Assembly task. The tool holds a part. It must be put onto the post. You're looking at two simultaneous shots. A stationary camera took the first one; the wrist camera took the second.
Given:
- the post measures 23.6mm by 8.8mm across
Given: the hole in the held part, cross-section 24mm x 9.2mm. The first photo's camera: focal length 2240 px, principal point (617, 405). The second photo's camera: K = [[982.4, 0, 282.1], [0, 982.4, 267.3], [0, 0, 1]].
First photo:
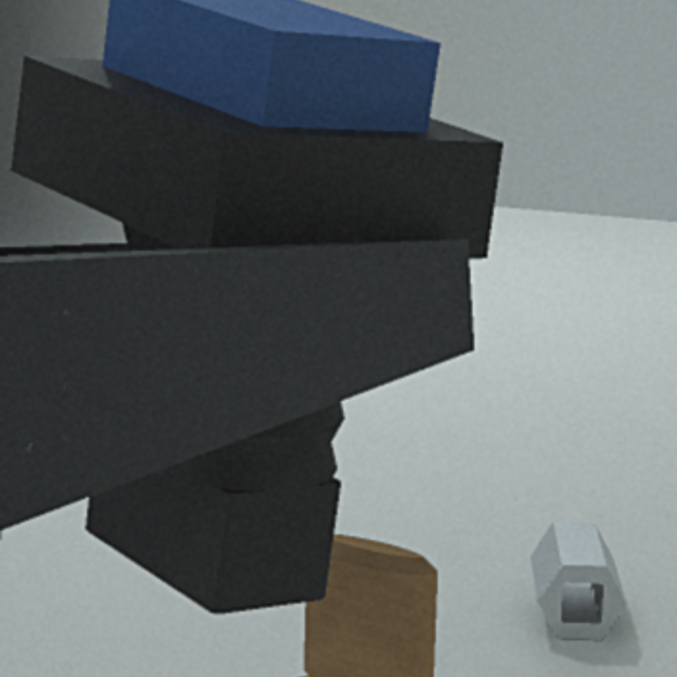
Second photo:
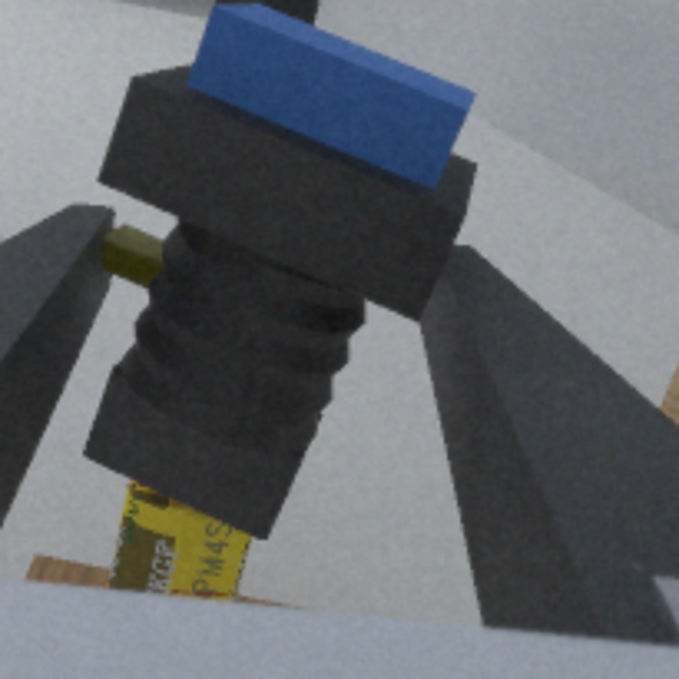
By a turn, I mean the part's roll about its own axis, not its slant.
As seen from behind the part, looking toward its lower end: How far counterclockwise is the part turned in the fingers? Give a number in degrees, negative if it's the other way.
-12

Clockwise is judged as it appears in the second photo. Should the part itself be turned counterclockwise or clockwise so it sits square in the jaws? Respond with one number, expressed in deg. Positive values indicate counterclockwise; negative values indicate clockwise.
+12

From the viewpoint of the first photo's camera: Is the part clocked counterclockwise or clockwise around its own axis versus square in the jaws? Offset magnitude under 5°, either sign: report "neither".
Clockwise

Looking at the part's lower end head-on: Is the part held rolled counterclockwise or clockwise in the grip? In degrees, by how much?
12° counterclockwise
